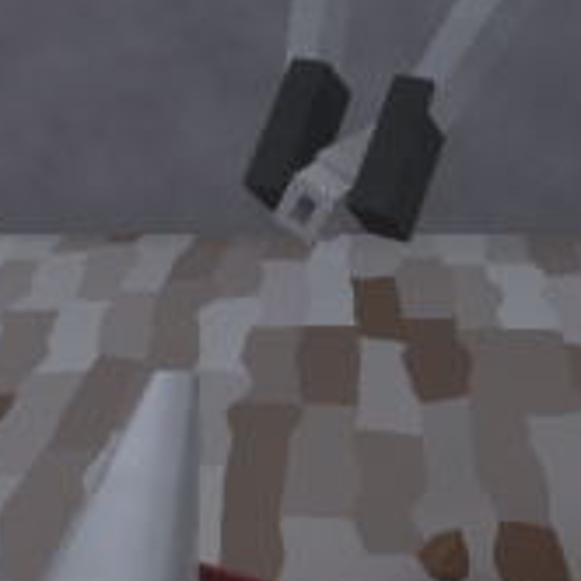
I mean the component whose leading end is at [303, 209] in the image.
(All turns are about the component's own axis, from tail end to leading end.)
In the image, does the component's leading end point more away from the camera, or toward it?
Toward

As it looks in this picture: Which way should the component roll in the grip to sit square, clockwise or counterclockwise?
Counterclockwise

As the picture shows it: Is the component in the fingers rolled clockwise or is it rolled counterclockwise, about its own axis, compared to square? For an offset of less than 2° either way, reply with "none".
Clockwise

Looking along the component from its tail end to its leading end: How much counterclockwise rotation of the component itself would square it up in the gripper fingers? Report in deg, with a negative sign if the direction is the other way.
-23.6

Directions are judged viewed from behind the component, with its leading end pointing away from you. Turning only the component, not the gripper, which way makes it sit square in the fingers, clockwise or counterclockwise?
Clockwise
